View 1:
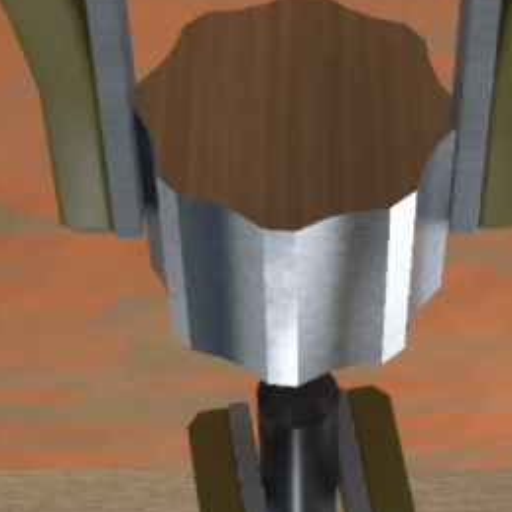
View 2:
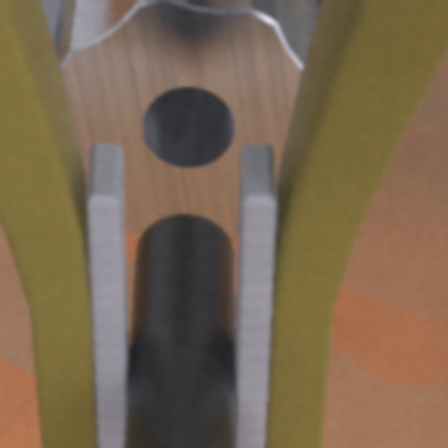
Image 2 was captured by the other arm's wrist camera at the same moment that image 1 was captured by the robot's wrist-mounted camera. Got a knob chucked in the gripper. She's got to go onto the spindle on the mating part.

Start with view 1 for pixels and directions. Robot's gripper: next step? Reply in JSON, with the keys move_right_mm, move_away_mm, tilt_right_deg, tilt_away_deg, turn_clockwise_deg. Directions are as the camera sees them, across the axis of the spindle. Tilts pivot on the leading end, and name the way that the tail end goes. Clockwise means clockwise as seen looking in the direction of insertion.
{"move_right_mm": 0.0, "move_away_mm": -0.1, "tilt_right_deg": 0, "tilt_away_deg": 0, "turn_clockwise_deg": 0}
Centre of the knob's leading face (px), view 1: (296, 266)
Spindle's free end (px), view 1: (297, 385)
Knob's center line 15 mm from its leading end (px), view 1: (295, 162)
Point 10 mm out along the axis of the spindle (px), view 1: (297, 329)
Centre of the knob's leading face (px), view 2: (188, 128)
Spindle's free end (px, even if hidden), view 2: (185, 245)
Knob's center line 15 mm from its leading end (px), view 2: (190, 51)
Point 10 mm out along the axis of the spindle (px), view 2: (186, 184)
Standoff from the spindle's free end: 20.1 mm
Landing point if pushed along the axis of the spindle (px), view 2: (185, 246)
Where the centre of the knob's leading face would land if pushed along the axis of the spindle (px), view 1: (297, 384)
